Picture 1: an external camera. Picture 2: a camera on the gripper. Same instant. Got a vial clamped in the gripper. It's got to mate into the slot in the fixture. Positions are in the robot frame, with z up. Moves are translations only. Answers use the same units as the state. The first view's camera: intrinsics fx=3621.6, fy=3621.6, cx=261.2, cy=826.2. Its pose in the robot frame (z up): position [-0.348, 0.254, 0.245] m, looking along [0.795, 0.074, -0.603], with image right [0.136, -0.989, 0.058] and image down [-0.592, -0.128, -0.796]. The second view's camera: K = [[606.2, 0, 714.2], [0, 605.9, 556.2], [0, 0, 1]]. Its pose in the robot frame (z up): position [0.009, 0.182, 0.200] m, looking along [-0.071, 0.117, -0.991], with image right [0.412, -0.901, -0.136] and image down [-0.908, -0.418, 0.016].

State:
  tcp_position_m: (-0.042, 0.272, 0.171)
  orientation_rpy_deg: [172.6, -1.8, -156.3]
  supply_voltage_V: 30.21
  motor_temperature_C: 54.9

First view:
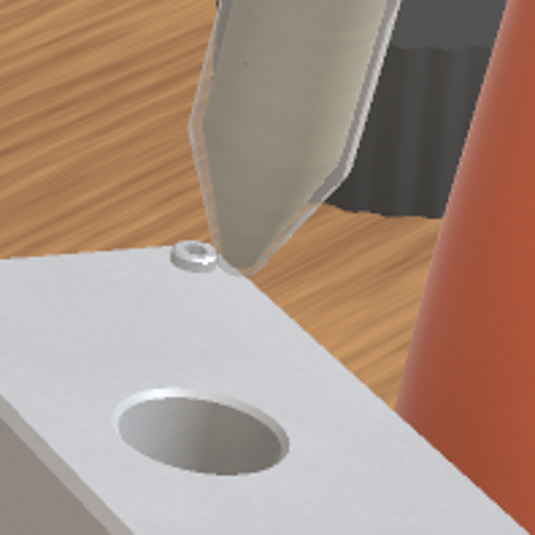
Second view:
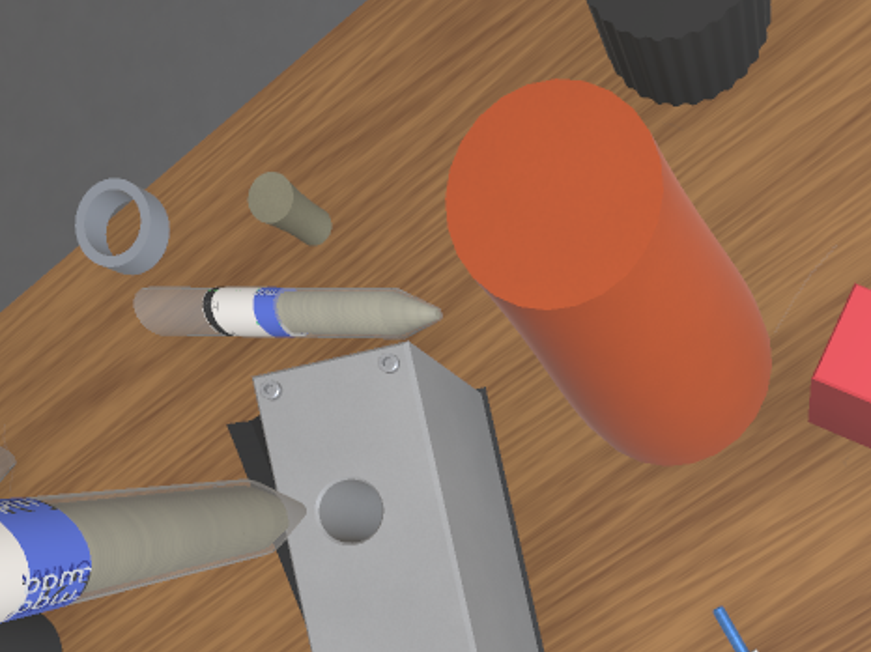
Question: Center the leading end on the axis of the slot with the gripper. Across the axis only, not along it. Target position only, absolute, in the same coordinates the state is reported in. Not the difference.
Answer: (-0.041, 0.273, 0.171)

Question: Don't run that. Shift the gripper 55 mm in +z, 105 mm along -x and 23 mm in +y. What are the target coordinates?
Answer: (-0.147, 0.295, 0.226)
